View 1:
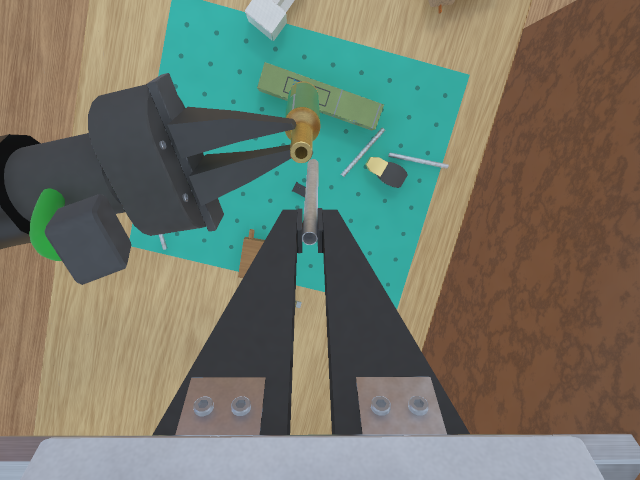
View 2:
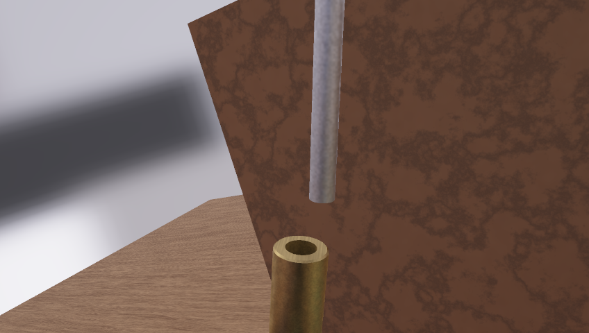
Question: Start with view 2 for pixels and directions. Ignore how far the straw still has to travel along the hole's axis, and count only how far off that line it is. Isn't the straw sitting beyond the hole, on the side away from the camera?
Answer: Yes
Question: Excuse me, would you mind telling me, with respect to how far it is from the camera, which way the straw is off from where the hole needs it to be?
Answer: Too far from the camera
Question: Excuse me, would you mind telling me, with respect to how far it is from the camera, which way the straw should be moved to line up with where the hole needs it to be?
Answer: Nearer the camera
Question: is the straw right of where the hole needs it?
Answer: yes
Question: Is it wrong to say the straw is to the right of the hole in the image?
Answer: No
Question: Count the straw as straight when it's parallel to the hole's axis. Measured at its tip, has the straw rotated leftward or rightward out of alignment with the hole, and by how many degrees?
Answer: Rightward, 2°
